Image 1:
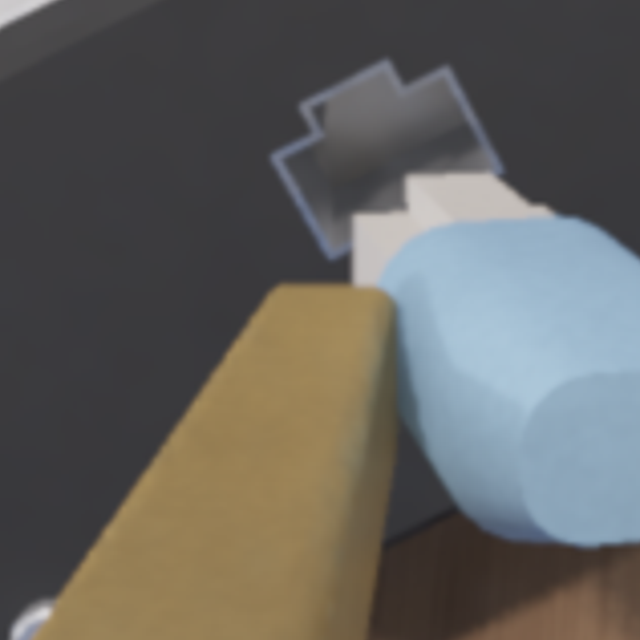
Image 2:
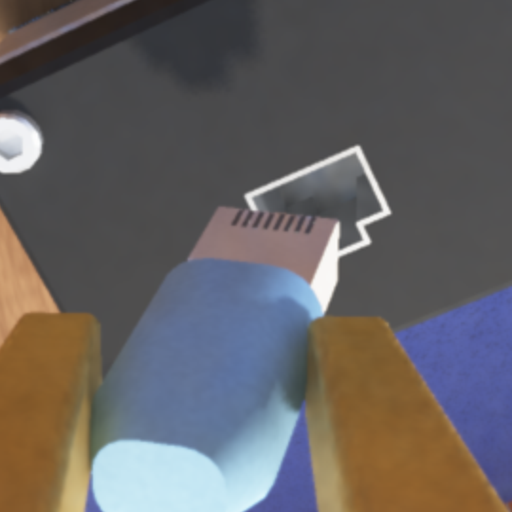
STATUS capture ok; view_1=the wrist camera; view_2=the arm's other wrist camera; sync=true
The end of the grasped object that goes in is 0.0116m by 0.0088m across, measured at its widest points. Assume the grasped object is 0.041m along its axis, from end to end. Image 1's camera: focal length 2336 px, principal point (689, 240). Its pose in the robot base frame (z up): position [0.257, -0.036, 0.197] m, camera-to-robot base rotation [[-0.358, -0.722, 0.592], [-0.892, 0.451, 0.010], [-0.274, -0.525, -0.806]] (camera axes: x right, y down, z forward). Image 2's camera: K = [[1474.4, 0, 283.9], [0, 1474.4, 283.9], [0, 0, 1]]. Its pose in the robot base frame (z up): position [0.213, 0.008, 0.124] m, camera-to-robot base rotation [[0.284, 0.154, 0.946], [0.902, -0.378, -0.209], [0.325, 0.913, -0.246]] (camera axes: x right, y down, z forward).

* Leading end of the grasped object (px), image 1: (449, 262)
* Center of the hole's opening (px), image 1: (388, 163)
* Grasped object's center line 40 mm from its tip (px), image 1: (625, 451)
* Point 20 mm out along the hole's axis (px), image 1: (394, 253)
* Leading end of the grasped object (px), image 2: (278, 243)
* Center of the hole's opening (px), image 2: (317, 204)
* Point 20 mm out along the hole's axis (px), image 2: (311, 276)
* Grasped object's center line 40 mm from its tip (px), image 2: (162, 483)
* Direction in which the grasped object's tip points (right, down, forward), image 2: [0.21, -0.46, 0.86]
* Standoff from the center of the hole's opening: 16.4 mm
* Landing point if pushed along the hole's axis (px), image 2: (286, 186)
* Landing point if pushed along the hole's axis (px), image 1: (438, 189)
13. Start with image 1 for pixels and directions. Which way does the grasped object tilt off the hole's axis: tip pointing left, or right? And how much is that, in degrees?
Left, 9°
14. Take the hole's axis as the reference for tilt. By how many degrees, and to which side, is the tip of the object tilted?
9° to the left
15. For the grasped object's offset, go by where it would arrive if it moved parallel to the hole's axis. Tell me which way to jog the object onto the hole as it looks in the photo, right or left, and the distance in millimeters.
Left, 3.2 millimeters
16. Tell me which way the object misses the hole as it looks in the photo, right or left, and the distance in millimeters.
Right, 3.2 millimeters
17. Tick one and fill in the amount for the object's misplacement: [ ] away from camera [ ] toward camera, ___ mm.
Away from camera, 2.1 mm
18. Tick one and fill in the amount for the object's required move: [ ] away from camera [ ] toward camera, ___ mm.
Toward camera, 2.1 mm
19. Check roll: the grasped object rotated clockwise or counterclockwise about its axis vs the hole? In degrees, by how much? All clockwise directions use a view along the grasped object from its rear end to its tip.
Clockwise, 27°
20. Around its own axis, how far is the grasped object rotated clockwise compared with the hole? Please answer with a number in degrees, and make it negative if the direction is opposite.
27
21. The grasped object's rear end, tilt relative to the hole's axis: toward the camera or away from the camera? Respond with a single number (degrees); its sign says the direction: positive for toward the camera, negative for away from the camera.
4
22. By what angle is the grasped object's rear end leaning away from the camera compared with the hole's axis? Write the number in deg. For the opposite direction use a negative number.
-4
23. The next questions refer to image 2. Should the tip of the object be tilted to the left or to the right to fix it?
The tip should be tilted to the left.
